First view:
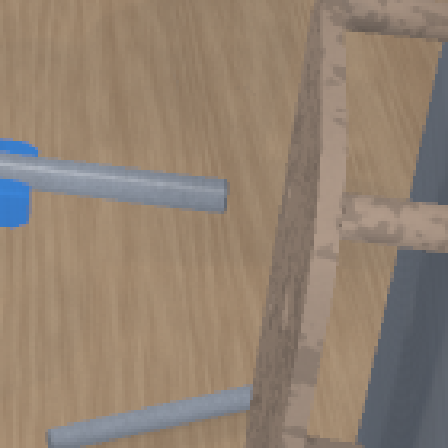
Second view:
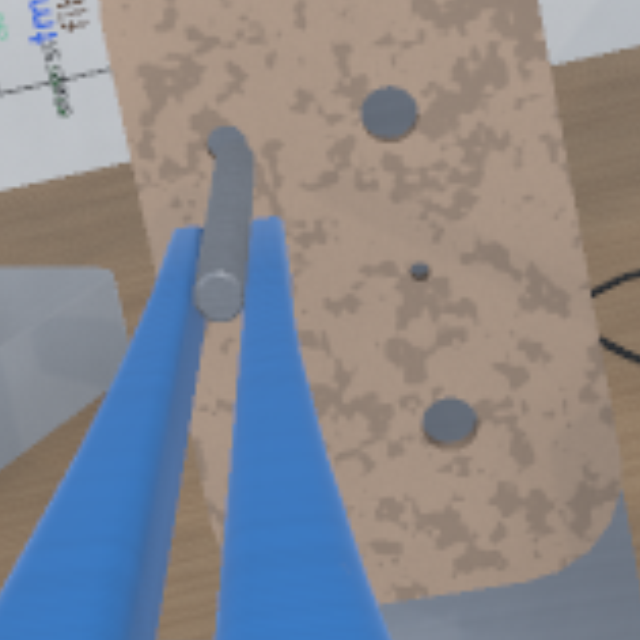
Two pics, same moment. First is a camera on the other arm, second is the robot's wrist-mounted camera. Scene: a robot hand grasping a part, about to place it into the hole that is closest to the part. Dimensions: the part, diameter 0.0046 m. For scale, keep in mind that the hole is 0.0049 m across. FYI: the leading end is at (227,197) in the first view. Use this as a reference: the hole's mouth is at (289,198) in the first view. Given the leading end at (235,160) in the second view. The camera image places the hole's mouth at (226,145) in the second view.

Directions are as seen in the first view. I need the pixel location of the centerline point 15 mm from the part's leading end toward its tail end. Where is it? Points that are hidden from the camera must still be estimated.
(115,183)
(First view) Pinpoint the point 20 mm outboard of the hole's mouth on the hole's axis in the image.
(140,179)
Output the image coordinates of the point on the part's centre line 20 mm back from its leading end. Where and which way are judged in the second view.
(229,208)
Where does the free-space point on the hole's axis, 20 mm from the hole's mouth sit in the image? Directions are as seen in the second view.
(219,190)
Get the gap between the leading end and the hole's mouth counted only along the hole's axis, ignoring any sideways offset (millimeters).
8
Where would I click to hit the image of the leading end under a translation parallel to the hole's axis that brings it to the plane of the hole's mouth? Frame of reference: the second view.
(237,143)
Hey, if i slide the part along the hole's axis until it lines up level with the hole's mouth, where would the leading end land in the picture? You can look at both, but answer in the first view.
(288,204)
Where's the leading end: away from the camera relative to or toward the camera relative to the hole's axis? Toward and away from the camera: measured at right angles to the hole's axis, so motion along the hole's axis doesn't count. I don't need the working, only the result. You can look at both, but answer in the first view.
Toward
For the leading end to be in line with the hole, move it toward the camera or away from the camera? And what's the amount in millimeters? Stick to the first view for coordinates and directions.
1 mm away
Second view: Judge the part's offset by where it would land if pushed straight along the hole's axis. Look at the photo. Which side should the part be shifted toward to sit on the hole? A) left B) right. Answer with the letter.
A
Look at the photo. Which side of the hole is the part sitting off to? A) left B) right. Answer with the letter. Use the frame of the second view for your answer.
B
